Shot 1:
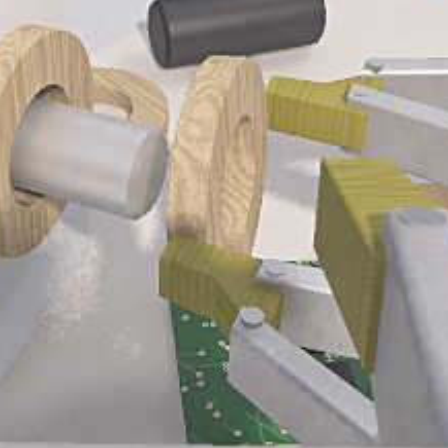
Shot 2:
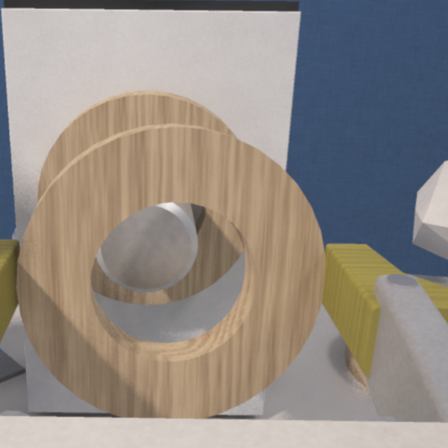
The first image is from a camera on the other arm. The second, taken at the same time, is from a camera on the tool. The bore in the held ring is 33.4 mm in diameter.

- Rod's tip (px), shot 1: (152, 175)
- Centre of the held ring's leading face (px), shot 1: (204, 177)
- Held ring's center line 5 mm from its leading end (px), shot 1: (223, 179)
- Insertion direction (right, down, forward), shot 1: [-0.90, -0.24, 0.36]
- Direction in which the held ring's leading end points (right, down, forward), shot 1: [-0.93, -0.10, 0.35]
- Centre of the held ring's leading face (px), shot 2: (168, 270)
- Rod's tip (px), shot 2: (145, 248)
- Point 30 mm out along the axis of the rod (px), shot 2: (144, 307)
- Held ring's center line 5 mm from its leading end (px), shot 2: (171, 278)
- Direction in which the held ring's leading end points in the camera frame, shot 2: [-0.09, -0.25, 0.96]
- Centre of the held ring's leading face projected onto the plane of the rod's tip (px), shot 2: (167, 249)
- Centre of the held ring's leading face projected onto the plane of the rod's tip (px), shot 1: (160, 165)

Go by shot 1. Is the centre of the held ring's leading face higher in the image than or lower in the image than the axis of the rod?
Higher

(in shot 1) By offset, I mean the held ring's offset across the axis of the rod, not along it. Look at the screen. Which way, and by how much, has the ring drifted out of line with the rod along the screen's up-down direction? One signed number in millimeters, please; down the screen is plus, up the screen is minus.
-3.0 mm

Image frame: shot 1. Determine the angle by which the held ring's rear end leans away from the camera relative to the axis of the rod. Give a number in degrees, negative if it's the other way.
0

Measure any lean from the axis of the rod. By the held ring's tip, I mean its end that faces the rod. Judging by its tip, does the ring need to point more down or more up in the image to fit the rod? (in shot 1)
up

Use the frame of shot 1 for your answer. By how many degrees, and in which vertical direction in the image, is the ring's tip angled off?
8° down

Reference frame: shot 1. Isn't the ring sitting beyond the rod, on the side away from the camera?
Yes

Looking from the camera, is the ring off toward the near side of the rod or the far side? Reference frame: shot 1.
Far side

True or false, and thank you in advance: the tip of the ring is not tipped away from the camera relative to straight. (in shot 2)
False

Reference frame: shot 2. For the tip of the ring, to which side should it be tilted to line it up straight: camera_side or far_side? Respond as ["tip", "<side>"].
["tip", "camera_side"]
